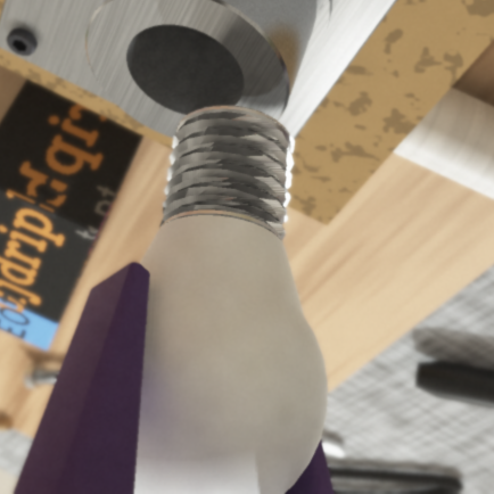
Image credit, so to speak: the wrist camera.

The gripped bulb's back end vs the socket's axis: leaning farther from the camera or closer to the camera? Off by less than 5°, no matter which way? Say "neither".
Farther
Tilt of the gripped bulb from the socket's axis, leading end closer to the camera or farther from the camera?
Closer
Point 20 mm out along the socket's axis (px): [137, 174]
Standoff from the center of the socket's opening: 7 mm
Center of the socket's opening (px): [184, 72]
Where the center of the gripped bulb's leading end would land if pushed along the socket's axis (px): [247, 101]
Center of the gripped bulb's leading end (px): [234, 135]
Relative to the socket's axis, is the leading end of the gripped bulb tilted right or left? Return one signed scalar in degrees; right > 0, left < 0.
-12
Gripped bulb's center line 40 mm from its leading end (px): [198, 424]
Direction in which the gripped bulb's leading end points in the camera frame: [0.12, -0.81, 0.57]
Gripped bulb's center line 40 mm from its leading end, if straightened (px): [136, 388]
